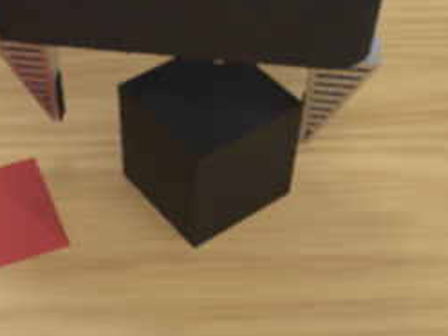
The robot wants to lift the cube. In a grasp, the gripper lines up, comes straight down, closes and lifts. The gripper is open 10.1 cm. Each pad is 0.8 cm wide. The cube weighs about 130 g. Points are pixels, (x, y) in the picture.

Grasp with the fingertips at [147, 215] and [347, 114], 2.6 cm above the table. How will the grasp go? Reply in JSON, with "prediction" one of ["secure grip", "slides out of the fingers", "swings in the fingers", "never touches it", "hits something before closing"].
{"prediction": "secure grip"}
